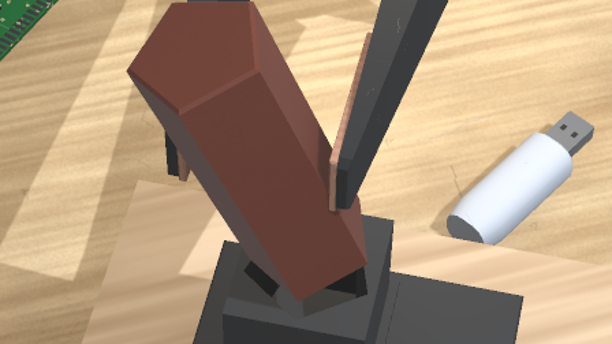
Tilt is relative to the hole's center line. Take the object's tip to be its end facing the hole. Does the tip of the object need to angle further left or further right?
Further left
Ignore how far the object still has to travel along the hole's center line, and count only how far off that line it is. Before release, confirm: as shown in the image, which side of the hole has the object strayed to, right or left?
Right
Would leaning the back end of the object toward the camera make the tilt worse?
Yes
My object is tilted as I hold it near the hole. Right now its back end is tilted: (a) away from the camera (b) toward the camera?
b
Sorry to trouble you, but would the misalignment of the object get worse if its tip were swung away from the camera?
Yes
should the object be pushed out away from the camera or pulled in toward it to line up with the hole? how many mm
pulled in toward the camera, 0.7 mm
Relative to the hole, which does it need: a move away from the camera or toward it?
toward
